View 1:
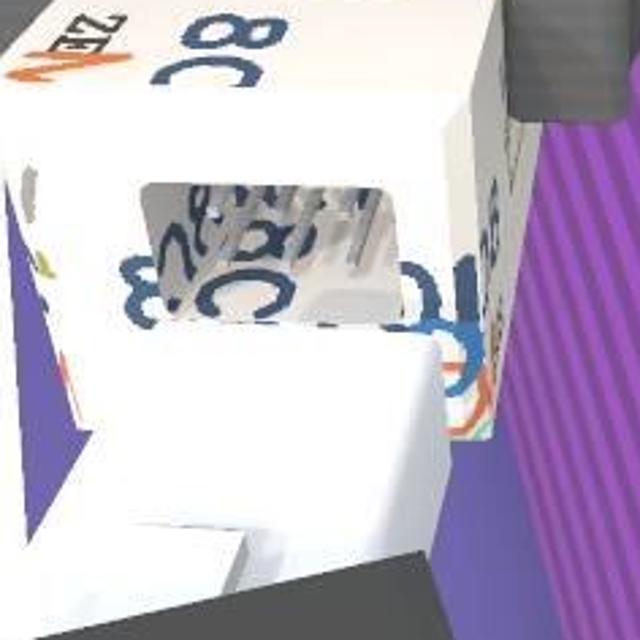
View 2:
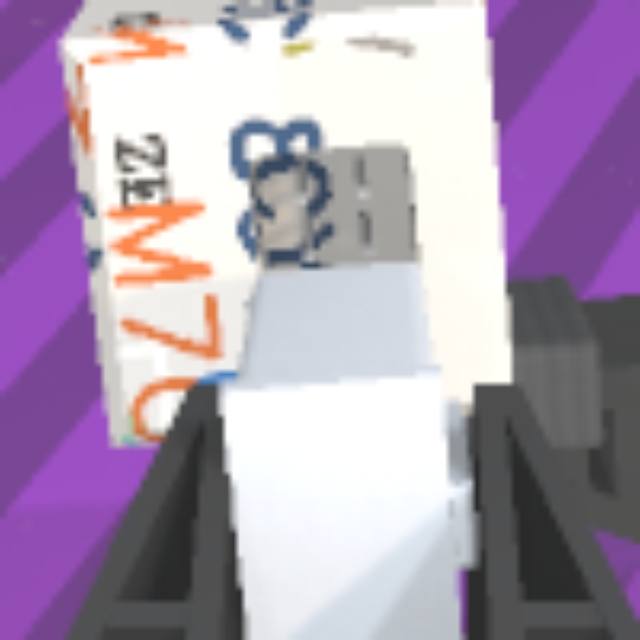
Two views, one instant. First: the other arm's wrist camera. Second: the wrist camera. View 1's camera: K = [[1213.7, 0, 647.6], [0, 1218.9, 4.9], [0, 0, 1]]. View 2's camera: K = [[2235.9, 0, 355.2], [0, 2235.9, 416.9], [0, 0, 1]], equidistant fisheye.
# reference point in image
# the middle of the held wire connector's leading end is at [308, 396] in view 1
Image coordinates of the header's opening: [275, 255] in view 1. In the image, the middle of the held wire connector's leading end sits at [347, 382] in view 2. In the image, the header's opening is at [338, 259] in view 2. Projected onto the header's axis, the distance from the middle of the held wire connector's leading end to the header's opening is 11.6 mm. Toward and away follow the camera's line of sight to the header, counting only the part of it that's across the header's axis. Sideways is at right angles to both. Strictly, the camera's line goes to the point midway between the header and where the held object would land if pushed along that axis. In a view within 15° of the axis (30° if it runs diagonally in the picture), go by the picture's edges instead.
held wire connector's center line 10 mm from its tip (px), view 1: [245, 555]
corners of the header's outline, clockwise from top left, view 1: [135, 181], [392, 187], [406, 325], [166, 319]
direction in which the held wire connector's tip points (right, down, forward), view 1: [0.06, -0.49, 0.87]
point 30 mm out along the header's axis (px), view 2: [344, 399]
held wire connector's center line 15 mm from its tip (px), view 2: [346, 452]
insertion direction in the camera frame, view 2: [-0.02, -0.33, 0.94]
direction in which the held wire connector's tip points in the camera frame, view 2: [0.00, -0.29, 0.96]
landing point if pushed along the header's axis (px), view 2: [344, 330]
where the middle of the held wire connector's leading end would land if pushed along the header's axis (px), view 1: [355, 258]
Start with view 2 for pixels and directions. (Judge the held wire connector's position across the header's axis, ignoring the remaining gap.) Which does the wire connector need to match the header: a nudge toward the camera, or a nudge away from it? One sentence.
It needs a nudge toward the camera.
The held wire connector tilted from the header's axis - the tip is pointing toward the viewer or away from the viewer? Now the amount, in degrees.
2° away
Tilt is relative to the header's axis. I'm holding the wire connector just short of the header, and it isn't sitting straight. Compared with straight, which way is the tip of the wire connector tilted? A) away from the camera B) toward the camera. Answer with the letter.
A
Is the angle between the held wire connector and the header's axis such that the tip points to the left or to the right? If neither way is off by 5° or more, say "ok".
ok
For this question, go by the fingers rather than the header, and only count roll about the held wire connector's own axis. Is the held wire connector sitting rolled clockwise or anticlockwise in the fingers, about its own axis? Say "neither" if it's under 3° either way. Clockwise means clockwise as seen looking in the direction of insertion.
anticlockwise
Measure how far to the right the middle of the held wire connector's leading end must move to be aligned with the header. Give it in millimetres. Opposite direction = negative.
0
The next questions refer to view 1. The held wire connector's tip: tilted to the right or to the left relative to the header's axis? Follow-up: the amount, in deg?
2° right
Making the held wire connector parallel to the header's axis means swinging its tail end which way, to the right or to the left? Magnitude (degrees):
2° right
